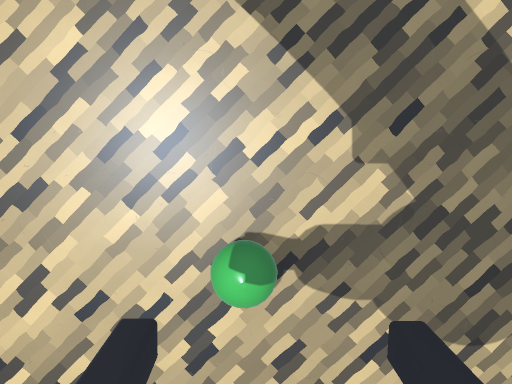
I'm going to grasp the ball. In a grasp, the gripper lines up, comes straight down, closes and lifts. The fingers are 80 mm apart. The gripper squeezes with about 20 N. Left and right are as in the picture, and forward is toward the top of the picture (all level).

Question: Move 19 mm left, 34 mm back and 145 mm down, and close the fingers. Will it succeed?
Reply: Yes

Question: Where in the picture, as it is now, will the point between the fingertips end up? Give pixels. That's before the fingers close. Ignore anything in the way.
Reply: [233, 288]

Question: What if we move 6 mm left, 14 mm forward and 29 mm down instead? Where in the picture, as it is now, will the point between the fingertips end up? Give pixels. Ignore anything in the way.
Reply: [254, 275]

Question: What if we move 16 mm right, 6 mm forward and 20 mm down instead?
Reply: [310, 302]
